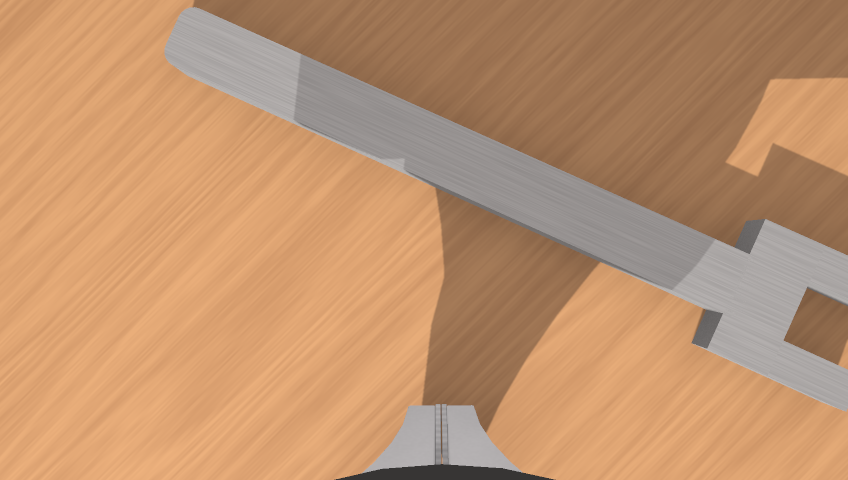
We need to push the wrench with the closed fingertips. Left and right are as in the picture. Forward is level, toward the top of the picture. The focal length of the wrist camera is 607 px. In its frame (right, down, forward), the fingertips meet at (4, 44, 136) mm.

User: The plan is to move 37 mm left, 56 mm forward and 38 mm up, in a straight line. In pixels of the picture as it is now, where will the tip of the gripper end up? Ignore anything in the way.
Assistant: (215, 166)

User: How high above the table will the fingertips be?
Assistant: 43 mm

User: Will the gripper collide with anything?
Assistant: No

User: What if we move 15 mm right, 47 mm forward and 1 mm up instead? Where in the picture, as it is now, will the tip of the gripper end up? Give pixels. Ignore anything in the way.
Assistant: (510, 228)
